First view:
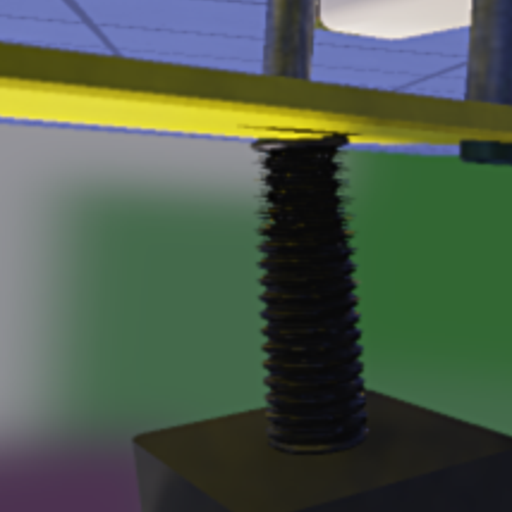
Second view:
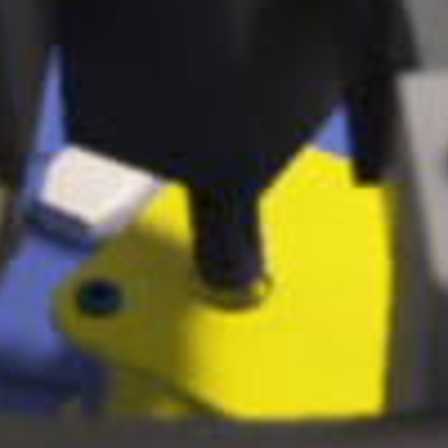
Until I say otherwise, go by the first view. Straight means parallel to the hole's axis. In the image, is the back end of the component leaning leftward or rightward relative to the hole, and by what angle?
Rightward, 7.4°

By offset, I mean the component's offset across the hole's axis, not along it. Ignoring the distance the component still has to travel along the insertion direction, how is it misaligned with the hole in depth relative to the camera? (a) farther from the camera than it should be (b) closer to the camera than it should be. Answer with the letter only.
a
